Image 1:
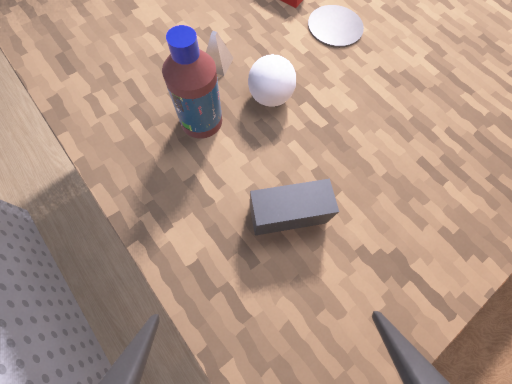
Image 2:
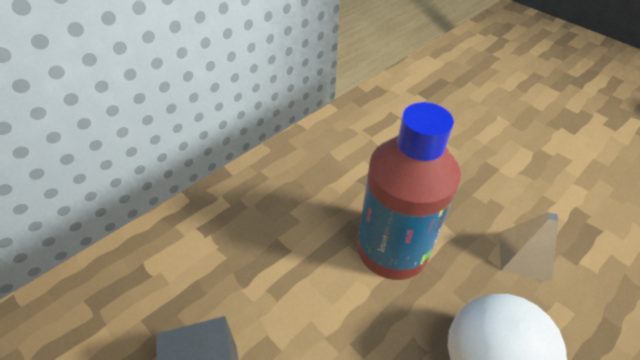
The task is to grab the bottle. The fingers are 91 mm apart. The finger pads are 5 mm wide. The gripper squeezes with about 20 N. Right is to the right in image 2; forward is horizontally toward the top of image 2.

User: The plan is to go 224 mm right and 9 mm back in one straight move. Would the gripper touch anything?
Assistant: No
